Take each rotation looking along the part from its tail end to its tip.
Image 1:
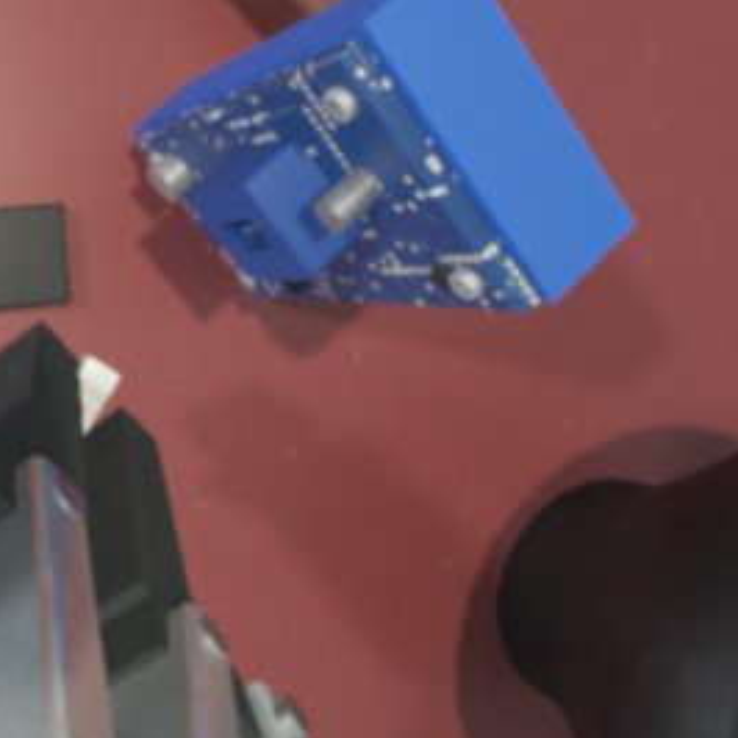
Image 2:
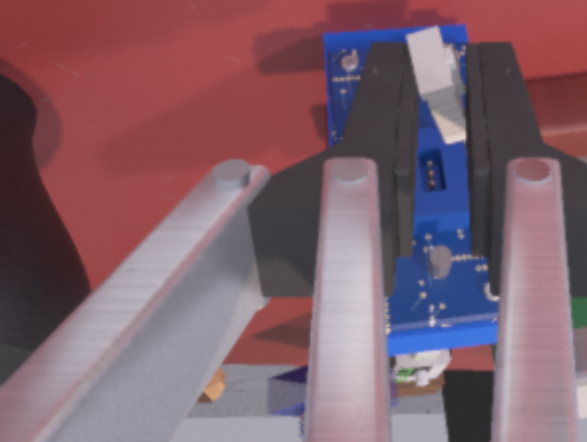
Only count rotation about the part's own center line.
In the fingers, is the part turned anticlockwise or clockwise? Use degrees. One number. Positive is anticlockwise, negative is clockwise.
12
